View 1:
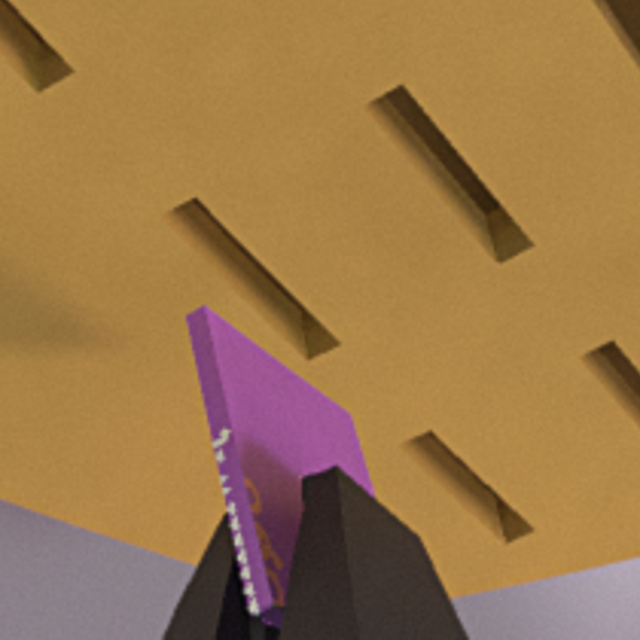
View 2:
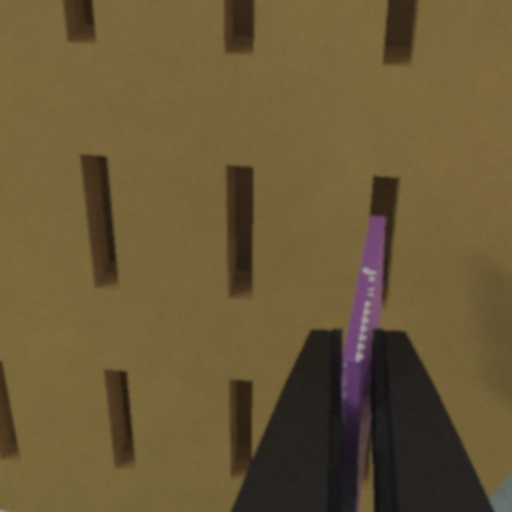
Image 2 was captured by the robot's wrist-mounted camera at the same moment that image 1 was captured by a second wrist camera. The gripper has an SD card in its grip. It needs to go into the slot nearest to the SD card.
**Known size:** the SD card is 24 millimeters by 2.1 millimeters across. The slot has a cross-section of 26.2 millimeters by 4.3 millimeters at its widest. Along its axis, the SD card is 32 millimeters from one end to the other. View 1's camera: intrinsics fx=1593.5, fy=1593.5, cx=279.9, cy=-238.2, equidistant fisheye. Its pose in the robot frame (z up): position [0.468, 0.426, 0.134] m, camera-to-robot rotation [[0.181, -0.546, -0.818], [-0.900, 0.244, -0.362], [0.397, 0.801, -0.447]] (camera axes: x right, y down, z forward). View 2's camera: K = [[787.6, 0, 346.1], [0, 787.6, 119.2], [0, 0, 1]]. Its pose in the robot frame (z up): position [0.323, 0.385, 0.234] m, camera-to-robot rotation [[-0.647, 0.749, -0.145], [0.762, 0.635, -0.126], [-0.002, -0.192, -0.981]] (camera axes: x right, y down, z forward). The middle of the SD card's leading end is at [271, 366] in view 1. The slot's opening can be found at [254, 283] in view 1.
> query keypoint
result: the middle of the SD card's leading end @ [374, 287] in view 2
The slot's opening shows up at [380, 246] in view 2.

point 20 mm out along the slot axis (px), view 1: [268, 438]
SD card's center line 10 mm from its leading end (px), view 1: [293, 449]
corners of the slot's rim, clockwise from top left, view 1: [158, 216], [195, 196], [342, 344], [307, 361]
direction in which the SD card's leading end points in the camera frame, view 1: [-0.19, -0.47, 0.86]
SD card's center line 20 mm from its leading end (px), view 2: [360, 376]
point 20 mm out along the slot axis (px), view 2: [378, 332]
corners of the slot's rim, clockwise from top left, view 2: [372, 175], [400, 177], [386, 310], [361, 308]
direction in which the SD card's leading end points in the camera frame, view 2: [0.12, -0.36, 0.93]
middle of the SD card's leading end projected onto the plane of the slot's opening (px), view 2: [375, 243]
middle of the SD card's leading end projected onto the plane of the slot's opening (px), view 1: [263, 283]
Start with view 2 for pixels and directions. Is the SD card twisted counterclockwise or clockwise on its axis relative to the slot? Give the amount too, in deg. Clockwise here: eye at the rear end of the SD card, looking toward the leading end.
2° counterclockwise
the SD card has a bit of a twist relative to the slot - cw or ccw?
ccw
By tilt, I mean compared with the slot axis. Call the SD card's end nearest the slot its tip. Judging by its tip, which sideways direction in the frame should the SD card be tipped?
Left
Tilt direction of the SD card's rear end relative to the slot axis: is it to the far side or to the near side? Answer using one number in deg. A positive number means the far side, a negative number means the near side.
-6
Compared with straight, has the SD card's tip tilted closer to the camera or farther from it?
Farther from the camera.
